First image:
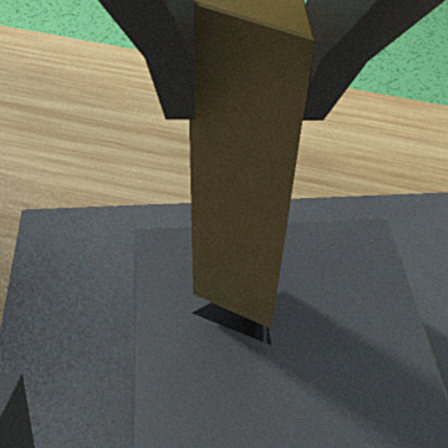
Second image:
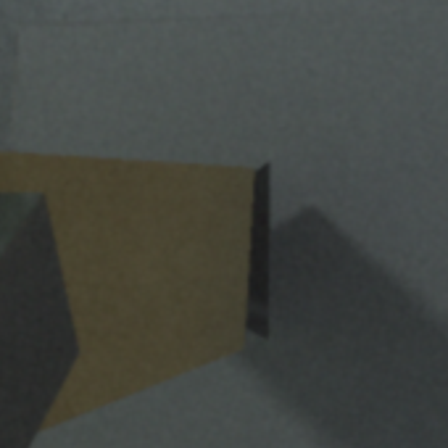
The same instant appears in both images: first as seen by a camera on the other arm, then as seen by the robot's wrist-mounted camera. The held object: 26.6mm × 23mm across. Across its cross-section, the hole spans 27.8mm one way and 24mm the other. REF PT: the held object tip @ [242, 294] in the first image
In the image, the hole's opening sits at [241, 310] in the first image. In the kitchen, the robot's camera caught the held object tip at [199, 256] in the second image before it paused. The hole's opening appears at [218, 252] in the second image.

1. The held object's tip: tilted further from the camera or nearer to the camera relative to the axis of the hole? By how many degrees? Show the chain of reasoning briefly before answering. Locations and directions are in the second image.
If it were straight, the held object would be seen about 20° from end-on
It's seen about 20° from end-on
Its back end leans 20 - 20 = 0°
So: 0 deg
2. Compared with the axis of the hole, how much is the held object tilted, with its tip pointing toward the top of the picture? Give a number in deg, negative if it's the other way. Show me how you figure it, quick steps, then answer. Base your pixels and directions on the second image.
Tip at [199, 256]
30 mm back along its center line: [113, 269]
If it were straight, that would be at [111, 273]
The difference has a component of 3.7 px toward the top of the picture
At about 8.07 px/mm, that's 3.7 / 8.07 = 0.5 mm
Its back end leans asin(0.5 / 30) = 1° that way, so its tip points toward the bottom of the picture
So: -1
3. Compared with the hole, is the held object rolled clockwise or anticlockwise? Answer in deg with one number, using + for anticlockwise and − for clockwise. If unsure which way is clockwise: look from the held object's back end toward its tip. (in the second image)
-2
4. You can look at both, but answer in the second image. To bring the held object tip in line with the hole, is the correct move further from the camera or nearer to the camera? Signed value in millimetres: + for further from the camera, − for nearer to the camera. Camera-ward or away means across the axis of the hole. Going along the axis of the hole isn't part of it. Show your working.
The second image: tip at [199, 256], hole at [218, 252]
The first image: tip at [242, 294], hole at [241, 310]
Let g be the gap along the axis, d the offset away from the second image's camera, and s the offset downward in the second image
s ≈ 0.2 mm
In the second image it looks 2.8 mm out along the axis: 0.34 g + 0.94 d = 2.8
In the first image it looks 4.9 mm out along the axis: 0.57 g - 0.24 d - 0.78 s = 4.9
Solving: g = 8.8 mm, d = -0.2 mm
So: +0.2
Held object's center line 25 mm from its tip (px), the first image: [247, 239]
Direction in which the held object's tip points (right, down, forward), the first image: [-0.06, 0.65, 0.76]
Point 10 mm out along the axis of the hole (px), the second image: [195, 256]
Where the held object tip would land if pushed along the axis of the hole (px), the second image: [219, 252]
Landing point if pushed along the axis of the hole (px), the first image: [241, 310]
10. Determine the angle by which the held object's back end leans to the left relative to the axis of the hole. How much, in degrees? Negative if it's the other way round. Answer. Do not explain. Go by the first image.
0
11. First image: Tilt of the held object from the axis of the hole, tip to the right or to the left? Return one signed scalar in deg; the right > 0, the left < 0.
0
